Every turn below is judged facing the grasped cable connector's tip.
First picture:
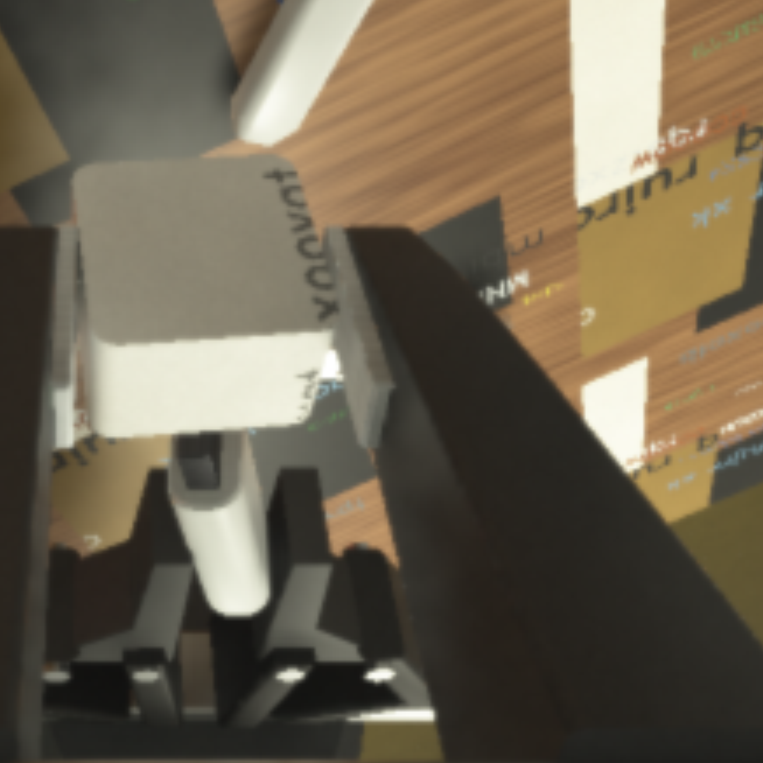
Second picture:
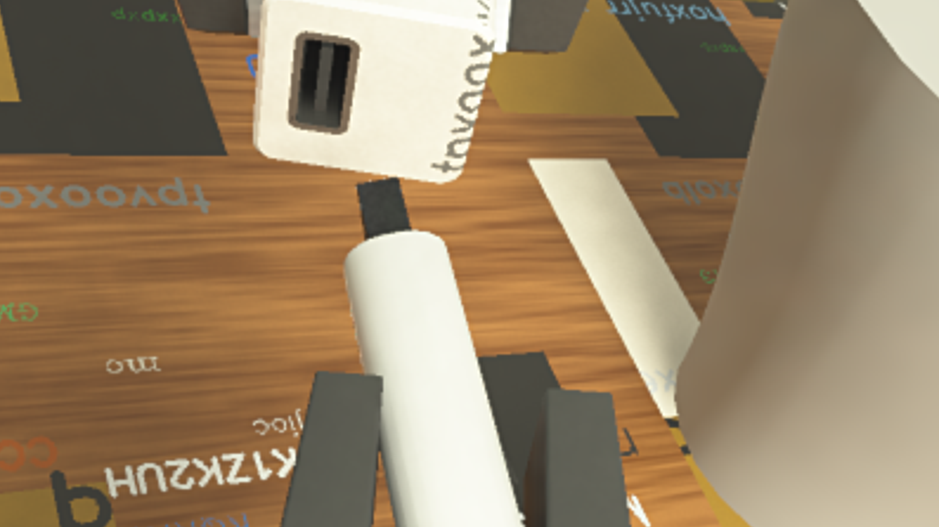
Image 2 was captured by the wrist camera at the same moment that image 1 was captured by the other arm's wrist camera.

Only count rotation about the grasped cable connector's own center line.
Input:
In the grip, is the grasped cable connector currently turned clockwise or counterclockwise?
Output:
Clockwise

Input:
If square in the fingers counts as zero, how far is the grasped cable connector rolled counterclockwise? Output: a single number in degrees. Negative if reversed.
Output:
-7

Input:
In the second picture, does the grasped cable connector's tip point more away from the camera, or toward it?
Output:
Away
